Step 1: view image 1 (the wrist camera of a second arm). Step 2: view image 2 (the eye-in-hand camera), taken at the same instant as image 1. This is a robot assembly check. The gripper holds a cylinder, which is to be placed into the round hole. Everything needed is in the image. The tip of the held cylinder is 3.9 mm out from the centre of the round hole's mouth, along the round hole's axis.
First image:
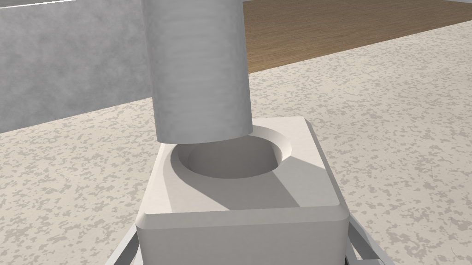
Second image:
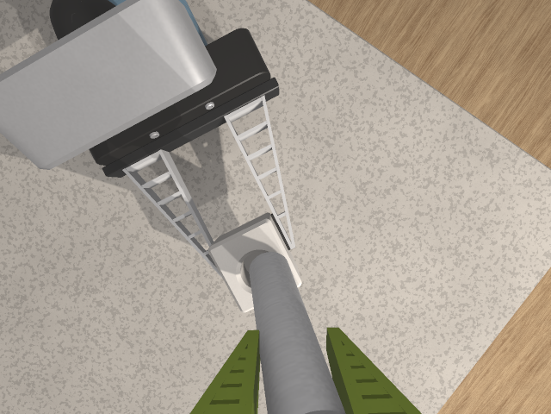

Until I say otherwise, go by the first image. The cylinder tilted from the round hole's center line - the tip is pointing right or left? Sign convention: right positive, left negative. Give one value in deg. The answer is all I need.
1
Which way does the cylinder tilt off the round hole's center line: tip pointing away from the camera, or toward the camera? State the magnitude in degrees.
18° toward
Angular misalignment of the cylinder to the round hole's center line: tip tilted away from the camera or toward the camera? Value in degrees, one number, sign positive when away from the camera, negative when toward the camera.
-18
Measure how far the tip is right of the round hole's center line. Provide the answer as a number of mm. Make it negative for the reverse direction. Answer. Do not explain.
-6.2
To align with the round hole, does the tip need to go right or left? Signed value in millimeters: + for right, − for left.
6.2
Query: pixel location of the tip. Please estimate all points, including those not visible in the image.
(205, 135)
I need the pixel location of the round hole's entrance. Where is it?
(234, 148)
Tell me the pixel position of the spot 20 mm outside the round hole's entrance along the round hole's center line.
(230, 60)
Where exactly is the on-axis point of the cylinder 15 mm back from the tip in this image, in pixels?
(198, 65)
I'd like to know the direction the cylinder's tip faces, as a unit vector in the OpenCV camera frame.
[0.09, 0.99, 0.14]
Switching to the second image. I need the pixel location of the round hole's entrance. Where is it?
(259, 272)
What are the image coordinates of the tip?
(269, 269)
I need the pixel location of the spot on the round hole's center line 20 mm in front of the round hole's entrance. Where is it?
(256, 289)
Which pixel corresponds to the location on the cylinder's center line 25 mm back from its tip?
(277, 303)
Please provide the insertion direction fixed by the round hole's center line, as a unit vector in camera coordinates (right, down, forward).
[0.00, -0.11, 0.99]
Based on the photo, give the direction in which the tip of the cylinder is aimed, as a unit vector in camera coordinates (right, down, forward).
[-0.17, -0.36, 0.92]
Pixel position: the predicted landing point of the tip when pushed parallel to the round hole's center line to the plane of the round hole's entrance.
(269, 266)
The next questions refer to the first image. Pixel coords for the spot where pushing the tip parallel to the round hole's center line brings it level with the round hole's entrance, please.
(206, 150)
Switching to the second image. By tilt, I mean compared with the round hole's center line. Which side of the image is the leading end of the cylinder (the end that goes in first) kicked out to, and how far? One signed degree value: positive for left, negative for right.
12°
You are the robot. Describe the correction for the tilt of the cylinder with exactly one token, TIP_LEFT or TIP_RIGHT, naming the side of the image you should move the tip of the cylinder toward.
TIP_RIGHT
